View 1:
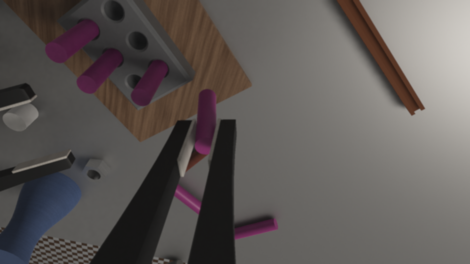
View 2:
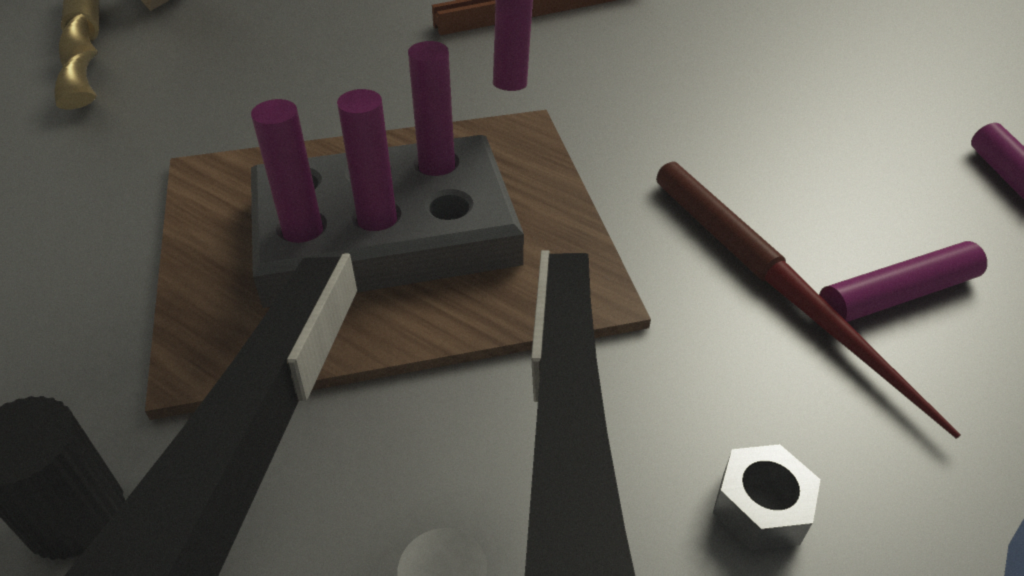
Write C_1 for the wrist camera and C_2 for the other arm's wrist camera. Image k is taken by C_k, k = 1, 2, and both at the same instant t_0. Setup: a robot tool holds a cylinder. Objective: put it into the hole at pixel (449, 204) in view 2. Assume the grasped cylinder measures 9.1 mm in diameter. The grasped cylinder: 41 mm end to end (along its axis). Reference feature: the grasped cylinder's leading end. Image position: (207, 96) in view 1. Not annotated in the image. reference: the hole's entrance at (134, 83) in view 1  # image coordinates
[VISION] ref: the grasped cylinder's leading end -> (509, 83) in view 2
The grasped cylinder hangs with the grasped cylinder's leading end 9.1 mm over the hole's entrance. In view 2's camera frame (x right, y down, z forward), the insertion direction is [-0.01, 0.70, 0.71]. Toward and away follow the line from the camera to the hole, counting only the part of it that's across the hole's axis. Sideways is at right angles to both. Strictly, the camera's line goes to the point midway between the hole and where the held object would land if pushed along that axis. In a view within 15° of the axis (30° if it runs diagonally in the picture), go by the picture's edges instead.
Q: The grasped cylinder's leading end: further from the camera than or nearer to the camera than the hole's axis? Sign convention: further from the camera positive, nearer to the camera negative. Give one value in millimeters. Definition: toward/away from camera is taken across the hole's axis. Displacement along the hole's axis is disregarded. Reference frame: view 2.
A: 38
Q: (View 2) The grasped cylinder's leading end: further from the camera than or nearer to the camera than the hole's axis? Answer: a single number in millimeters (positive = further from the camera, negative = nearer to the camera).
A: 38
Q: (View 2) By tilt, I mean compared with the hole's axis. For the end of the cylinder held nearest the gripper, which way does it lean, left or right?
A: right
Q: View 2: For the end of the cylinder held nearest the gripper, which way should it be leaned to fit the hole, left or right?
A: left
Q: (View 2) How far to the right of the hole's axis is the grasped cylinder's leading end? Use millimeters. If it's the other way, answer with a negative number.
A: 16
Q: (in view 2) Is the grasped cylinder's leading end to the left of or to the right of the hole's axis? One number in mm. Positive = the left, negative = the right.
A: -16
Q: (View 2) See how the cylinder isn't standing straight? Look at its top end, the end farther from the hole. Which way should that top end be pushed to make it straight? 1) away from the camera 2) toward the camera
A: 2
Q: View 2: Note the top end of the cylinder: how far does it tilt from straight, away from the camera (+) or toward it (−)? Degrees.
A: 6°
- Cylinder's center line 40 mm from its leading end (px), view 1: (205, 144)
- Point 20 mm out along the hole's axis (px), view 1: (121, 101)
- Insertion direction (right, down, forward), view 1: [0.07, -0.60, 0.80]
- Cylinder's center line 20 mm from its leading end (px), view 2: (513, 7)
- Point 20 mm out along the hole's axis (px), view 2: (444, 132)
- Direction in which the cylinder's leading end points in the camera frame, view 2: [-0.05, 0.78, 0.63]
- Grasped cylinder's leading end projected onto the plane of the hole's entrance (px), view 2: (509, 113)
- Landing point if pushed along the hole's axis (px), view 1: (209, 88)
